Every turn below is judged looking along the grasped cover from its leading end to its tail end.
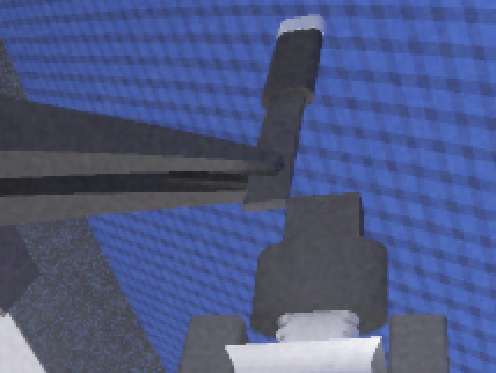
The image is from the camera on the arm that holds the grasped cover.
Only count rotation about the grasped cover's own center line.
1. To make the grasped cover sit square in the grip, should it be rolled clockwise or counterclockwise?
counterclockwise
